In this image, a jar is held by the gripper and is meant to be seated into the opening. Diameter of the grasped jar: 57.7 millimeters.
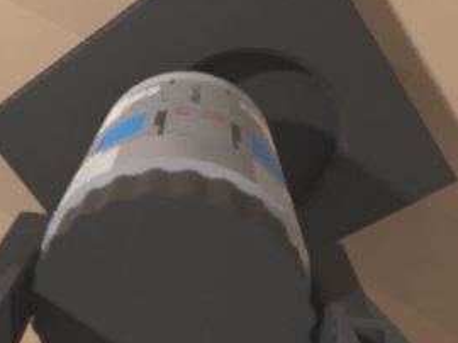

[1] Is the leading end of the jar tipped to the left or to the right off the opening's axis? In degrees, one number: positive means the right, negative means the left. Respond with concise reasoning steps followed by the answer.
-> Leading end at (183, 154)
50 mm back along its center line: (176, 221)
If it were straight, that would be at (178, 221)
The difference has a component of 1.3 px to the left
At about 3.85 px/mm, that's 1.3 / 3.85 = 0.3 mm
Its rear end leans asin(0.3 / 50) = 0° that way
Answer: 0
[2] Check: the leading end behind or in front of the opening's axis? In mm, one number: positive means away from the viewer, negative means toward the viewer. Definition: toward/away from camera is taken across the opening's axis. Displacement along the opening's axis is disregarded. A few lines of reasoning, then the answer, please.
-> Leading end at (183, 154), opening at (245, 145)
Gap along the axis ≈ 17.0 mm
Pushed straight in, it lands at (185, 138)
Its miss has a component of 10.7 px toward the viewer
Scale that way ≈ 2.61 px/mm
Offset = 10.7 / 2.61 = 4.1 mm
Answer: -4.1
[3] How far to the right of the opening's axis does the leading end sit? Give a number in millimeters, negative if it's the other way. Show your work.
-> Leading end at (183, 154), opening at (245, 145)
Gap along the axis ≈ 17.0 mm
Pushed straight in, it lands at (185, 138)
Its miss has a component of 59.8 px to the left
Scale that way ≈ 2.8 px/mm
Offset = 59.8 / 2.8 = 21.4 mm
Answer: -21.4
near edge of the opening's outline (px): (241, 53)
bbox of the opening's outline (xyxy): [154, 53, 341, 226]
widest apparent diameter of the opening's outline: 188 px
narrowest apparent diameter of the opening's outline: 172 px
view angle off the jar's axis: 20°
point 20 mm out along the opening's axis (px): (249, 165)
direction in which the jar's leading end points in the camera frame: [0.16, -0.38, 0.91]
